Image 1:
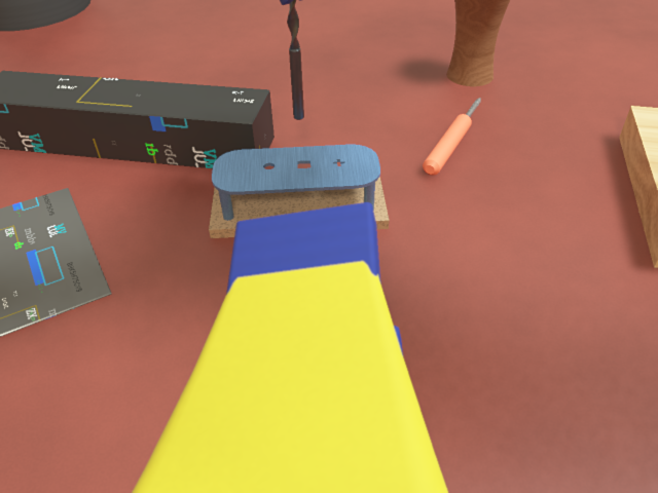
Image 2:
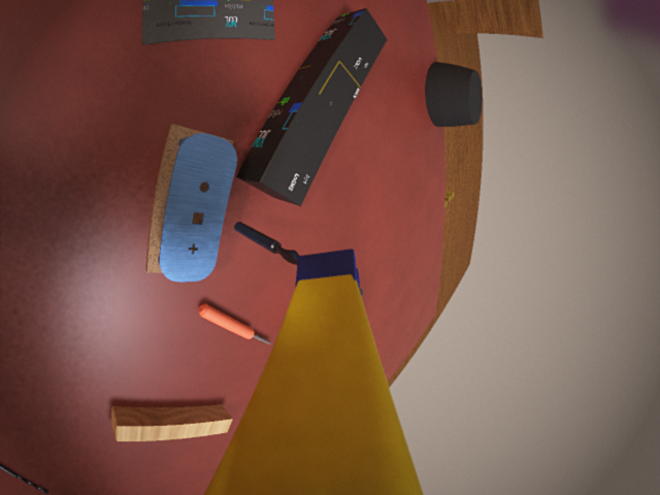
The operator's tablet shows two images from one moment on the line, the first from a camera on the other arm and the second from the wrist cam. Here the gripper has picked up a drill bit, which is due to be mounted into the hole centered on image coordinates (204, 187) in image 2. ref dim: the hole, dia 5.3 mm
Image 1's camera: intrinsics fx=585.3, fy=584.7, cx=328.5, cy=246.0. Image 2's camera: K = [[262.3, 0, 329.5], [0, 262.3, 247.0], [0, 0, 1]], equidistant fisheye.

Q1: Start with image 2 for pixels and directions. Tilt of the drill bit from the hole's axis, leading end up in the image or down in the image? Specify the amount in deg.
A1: 0°

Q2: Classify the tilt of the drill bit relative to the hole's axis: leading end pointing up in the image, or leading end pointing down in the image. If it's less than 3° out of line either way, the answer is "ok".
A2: ok

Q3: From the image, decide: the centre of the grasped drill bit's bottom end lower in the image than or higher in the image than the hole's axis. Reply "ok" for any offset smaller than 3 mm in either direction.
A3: Lower

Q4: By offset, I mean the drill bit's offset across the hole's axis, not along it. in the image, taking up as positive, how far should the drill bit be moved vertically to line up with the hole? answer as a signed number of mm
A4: +9.8 mm

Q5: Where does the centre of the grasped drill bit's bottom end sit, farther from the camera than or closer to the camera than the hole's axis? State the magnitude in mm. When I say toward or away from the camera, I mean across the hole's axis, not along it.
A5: Farther, 19.3 mm

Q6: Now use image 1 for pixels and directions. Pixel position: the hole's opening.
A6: (269, 166)

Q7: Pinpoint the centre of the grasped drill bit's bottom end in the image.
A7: (298, 117)

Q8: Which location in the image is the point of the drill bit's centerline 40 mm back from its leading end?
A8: (293, 31)

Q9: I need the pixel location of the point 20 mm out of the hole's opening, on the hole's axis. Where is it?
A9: (265, 127)

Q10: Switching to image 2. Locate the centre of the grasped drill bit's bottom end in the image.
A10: (238, 226)

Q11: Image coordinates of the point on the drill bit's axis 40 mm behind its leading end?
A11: (287, 253)

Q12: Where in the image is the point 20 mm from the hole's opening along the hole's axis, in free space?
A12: (219, 192)

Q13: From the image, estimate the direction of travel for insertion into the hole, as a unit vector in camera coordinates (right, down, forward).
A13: [-0.71, -0.31, 0.63]

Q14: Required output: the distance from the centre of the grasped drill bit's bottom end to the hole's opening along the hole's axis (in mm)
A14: 14.7 mm

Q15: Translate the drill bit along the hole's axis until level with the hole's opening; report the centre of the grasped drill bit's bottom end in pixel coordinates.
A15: (226, 219)

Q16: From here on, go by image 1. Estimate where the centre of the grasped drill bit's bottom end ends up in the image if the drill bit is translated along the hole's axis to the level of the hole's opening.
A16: (300, 145)
